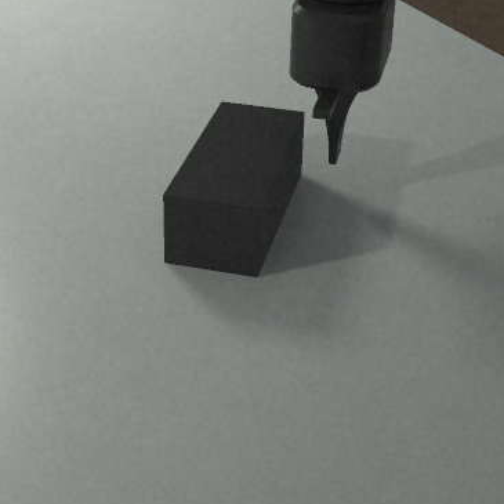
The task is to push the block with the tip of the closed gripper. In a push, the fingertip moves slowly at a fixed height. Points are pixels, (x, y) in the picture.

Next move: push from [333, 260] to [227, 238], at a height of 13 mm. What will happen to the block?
It slides, and turns clockwise by about 20° (seen from above).
